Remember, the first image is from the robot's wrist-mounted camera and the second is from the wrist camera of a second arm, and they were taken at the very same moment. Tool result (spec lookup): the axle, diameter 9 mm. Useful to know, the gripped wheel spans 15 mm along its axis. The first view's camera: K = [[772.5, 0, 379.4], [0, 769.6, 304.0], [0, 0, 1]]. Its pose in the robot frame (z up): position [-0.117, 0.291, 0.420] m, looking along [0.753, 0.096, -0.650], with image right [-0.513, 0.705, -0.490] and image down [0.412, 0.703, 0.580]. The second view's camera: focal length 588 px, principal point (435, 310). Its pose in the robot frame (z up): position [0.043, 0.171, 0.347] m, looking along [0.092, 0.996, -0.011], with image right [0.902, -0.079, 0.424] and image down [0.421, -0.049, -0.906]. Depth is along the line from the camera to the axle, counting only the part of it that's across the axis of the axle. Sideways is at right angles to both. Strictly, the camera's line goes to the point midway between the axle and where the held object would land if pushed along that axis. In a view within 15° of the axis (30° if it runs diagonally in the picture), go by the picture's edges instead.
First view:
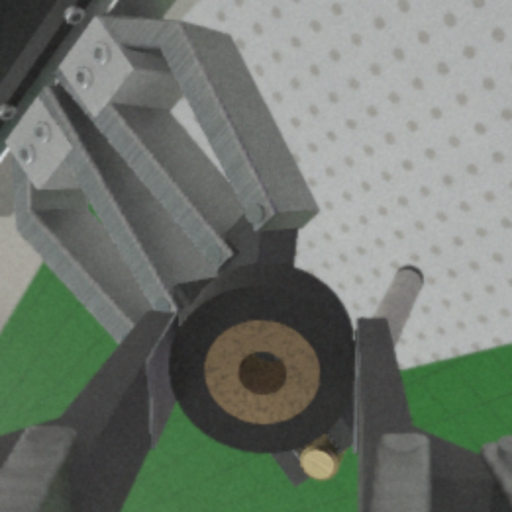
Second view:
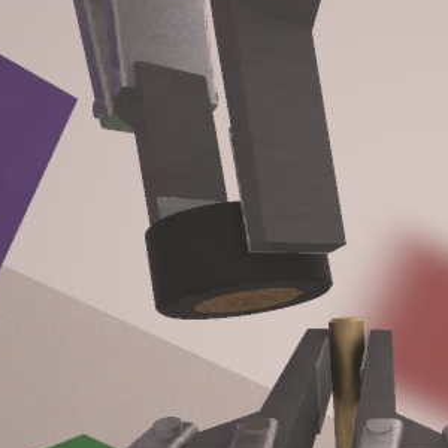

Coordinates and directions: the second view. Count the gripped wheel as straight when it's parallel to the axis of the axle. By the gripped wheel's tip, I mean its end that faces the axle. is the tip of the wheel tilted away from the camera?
no
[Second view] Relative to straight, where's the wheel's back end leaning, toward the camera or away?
It's leaning away from the camera.
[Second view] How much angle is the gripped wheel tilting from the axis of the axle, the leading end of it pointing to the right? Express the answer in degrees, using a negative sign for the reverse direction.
7
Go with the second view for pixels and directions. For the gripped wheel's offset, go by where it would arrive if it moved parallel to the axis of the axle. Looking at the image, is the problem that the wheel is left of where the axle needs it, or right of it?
It's left of it.
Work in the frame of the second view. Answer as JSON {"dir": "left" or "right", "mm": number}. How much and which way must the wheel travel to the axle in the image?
{"dir": "right", "mm": 21.4}
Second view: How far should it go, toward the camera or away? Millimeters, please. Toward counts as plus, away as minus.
-25.0 mm
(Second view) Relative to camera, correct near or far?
Far
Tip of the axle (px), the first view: (318, 464)
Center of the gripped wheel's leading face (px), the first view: (270, 341)
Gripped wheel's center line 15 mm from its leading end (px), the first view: (262, 372)
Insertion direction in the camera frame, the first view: [0.18, -0.33, 0.93]
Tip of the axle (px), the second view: (346, 317)
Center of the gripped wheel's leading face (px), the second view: (249, 301)
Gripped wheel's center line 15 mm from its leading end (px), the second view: (237, 232)
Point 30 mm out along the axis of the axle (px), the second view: (339, 200)
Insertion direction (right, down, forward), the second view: [0.05, 1.00, 0.04]
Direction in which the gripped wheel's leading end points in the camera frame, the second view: [0.20, 0.97, -0.12]
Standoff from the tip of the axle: 5.6 mm
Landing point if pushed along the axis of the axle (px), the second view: (250, 328)
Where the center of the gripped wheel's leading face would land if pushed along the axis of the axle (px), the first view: (278, 331)
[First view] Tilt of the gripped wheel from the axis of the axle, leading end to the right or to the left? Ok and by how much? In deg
Left, 11 degrees
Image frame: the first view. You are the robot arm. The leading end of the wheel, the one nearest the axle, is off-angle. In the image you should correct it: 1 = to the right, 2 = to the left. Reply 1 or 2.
1
